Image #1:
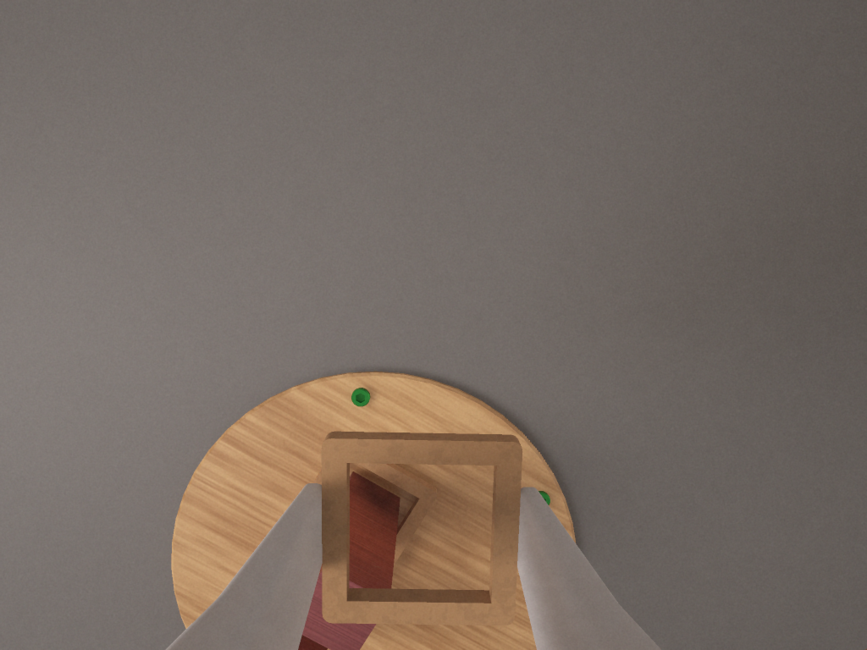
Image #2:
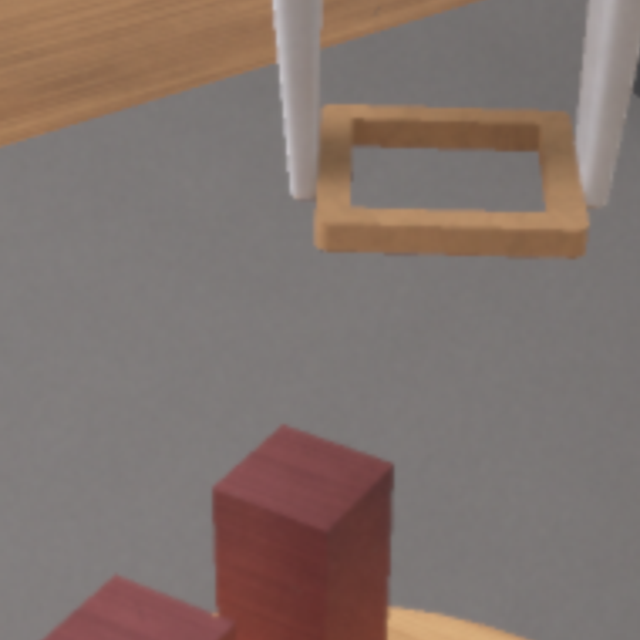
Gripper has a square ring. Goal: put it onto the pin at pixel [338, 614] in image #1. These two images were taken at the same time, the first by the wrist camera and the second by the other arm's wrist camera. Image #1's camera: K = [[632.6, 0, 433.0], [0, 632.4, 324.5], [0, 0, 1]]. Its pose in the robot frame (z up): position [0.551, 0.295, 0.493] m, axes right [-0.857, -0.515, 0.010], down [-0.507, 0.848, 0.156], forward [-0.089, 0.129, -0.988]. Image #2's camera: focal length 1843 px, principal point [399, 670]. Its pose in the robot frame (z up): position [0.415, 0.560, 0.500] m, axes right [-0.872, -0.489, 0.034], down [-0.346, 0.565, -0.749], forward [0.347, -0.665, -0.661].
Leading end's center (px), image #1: [420, 523]
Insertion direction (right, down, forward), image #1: [-0.01, -0.16, 0.99]
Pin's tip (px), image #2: [304, 475]
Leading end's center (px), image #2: [447, 192]
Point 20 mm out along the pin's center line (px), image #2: [303, 348]
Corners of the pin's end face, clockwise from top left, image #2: [211, 488], [282, 424], [394, 463], [326, 531]
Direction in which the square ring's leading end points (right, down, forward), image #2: [-0.03, 0.75, 0.66]
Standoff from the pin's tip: 24.2 mm
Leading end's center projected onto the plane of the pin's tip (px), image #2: [439, 340]
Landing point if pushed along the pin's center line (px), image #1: [421, 474]

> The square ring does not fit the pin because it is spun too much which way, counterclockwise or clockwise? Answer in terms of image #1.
counterclockwise

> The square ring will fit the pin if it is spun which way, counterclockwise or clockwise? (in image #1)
clockwise

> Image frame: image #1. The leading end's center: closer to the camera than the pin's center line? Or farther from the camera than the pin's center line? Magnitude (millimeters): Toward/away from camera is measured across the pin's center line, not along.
37.7 mm closer

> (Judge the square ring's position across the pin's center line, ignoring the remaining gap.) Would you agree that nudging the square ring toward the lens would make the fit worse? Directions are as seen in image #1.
Yes

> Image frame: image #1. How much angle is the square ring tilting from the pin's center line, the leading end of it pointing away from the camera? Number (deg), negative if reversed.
0

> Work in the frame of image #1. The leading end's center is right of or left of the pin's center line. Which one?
Right
